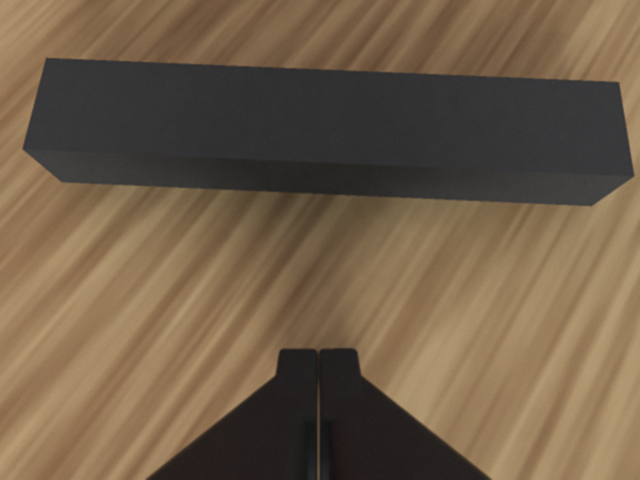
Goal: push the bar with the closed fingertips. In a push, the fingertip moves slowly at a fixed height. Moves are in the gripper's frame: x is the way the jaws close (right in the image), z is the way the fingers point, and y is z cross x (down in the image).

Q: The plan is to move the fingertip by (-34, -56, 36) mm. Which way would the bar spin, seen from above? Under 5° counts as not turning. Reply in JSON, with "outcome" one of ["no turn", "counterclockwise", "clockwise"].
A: {"outcome": "clockwise"}
